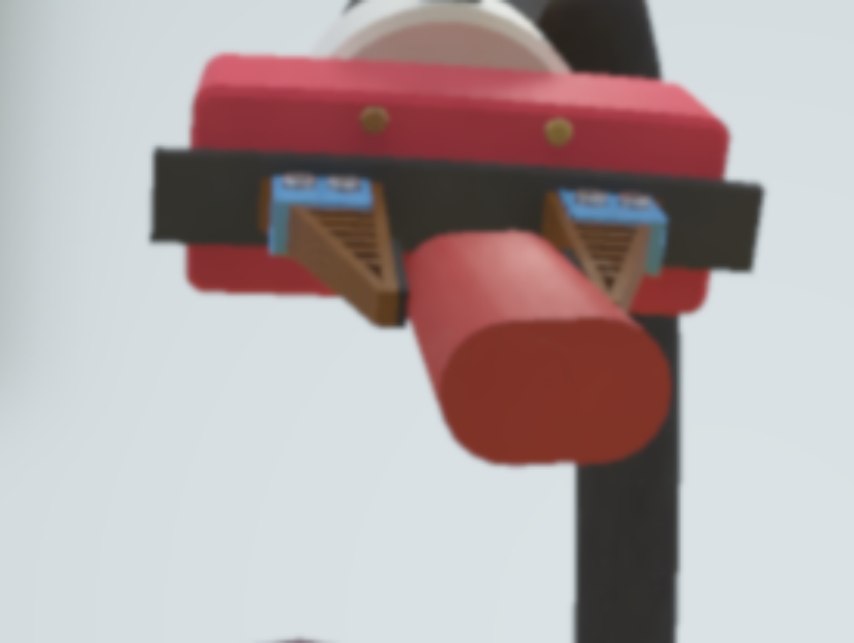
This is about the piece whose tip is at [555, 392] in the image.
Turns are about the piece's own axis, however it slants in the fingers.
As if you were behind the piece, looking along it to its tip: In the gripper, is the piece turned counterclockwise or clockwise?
clockwise
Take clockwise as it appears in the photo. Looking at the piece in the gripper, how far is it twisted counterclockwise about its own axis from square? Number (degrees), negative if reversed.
5
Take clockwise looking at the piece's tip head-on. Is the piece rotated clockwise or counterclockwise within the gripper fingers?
counterclockwise
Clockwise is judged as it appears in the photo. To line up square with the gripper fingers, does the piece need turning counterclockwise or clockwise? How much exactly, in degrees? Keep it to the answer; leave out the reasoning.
clockwise, 5 degrees
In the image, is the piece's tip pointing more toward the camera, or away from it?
toward
